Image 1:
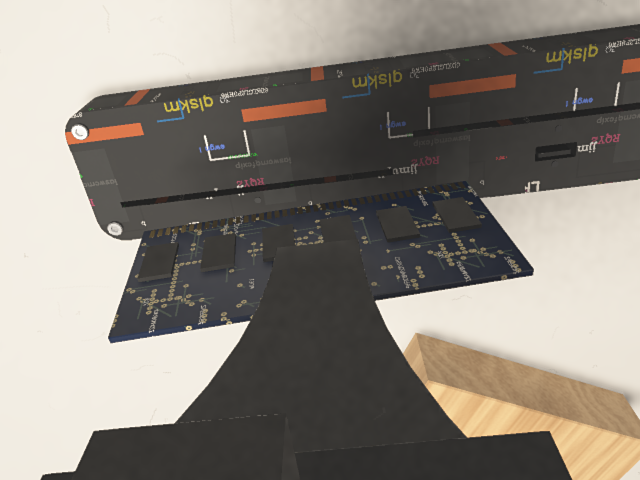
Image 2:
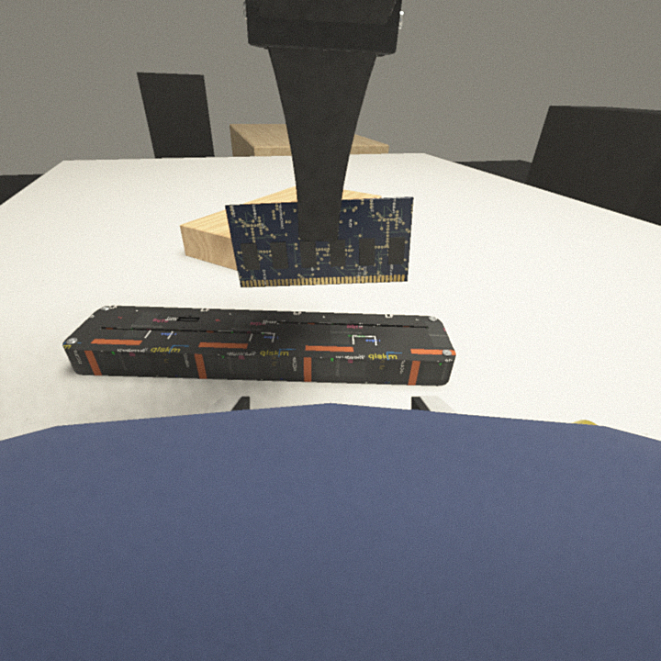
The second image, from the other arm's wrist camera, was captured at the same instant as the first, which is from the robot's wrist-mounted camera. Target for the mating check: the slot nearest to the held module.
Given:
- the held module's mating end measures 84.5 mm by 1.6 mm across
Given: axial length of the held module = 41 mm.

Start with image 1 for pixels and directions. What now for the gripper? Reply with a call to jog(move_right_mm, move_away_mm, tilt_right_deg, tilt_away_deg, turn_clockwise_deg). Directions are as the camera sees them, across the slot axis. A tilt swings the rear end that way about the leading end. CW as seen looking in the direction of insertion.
jog(-14.8, 8.8, -5, -1, 0)
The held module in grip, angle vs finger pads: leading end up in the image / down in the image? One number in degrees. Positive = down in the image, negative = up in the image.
-3.4
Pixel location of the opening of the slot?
(255, 188)
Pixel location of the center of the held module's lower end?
(306, 208)
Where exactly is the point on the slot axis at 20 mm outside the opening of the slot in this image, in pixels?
(249, 219)
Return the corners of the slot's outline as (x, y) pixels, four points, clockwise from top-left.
(125, 201), (388, 169), (388, 175), (127, 207)
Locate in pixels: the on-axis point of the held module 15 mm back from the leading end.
(311, 238)
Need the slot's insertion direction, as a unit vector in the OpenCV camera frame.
[-0.02, -0.51, 0.86]
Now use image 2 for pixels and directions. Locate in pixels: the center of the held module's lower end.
(323, 284)
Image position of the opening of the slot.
(352, 324)
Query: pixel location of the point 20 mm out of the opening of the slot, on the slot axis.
(354, 292)
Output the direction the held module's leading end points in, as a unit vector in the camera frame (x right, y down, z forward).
[0.05, 0.85, 0.53]
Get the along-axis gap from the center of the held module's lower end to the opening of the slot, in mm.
27 mm
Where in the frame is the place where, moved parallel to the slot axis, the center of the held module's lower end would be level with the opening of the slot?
(322, 328)
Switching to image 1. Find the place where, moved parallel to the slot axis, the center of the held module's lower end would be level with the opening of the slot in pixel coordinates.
(306, 167)
